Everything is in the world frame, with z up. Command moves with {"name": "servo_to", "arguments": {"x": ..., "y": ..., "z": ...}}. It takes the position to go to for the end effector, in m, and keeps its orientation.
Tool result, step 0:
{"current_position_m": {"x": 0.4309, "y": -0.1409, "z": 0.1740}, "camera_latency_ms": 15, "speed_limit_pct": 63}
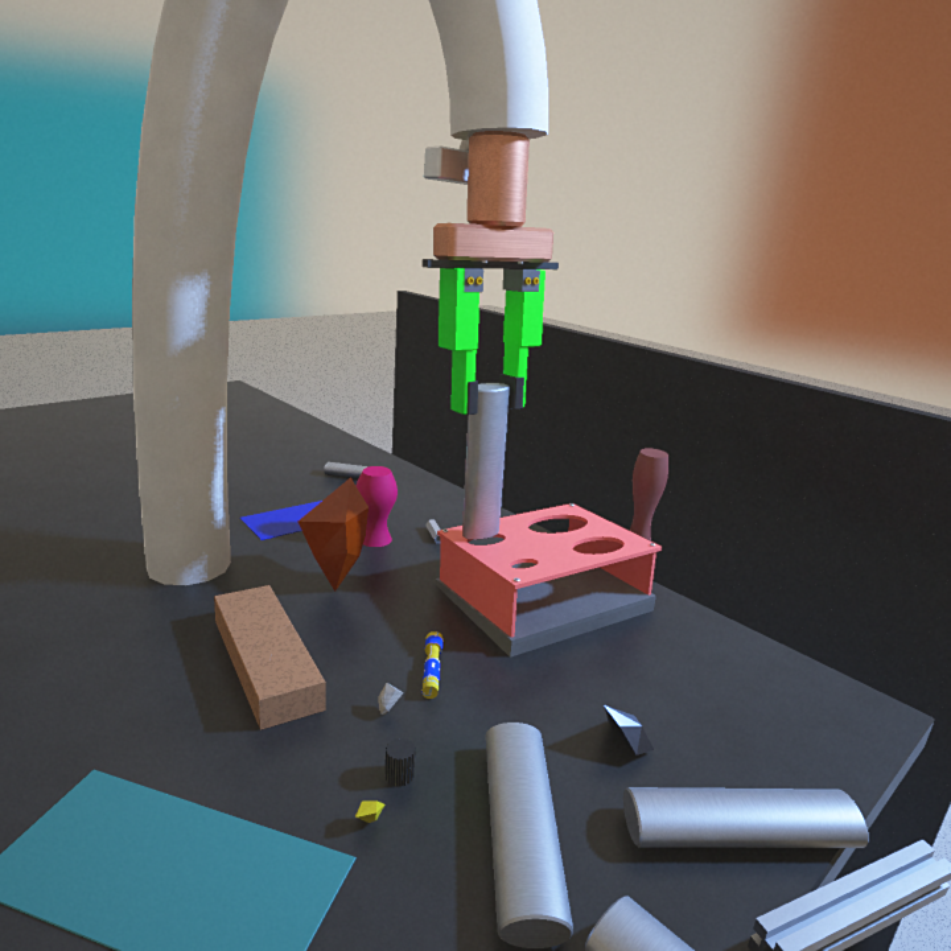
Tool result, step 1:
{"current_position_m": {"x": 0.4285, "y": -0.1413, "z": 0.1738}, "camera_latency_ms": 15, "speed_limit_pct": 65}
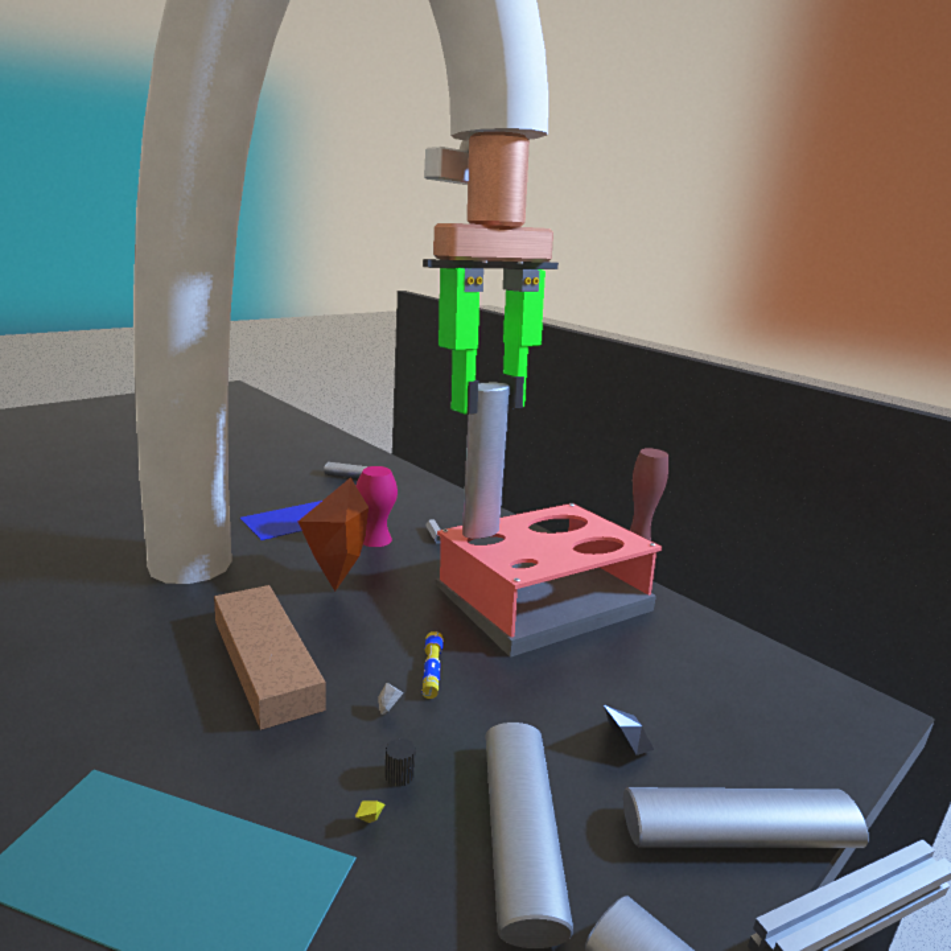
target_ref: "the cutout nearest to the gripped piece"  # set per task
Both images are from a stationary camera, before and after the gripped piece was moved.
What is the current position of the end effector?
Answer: {"x": 0.4285, "y": -0.1413, "z": 0.1738}
